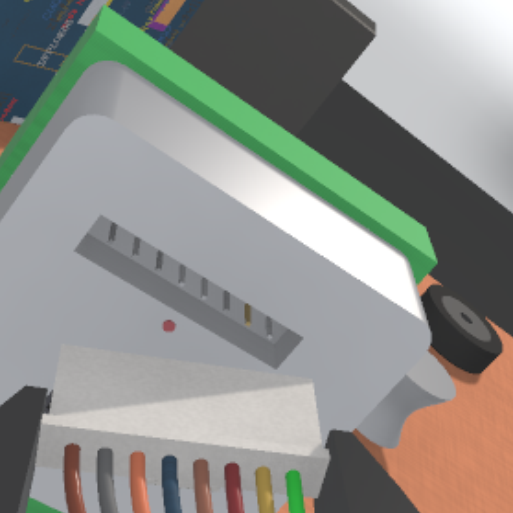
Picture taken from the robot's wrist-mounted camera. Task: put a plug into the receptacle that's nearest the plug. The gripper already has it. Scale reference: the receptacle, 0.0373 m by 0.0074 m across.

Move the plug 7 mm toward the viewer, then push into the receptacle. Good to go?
Not yet. Twist the plug 24 deg clockwise, as seen from its rear end. Then make that move, and push it straight in.
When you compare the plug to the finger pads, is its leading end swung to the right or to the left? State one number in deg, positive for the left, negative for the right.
+1
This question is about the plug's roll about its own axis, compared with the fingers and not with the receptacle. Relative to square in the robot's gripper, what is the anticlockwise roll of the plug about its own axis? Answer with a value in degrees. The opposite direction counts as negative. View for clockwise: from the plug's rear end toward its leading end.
0
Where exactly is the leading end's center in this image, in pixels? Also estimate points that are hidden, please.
(186, 379)
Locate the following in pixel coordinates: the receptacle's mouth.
(192, 296)
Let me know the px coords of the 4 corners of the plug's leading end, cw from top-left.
(61, 342), (312, 377), (302, 412), (56, 380)
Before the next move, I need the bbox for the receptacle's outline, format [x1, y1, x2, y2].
[73, 214, 304, 369]
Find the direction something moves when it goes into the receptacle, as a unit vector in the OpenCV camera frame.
[-0.10, -0.51, 0.85]
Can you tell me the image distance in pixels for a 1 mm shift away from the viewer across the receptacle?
5.6
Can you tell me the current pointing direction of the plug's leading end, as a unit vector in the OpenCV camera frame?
[-0.12, -0.54, 0.84]
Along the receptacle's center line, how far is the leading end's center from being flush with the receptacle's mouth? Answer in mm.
12 mm
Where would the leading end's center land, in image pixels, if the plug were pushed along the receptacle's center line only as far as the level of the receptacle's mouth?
(188, 334)
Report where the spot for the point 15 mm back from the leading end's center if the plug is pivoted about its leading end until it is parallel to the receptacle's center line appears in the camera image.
(183, 442)
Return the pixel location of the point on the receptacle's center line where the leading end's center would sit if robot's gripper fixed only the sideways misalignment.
(191, 339)
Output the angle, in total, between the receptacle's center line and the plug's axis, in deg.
2 deg
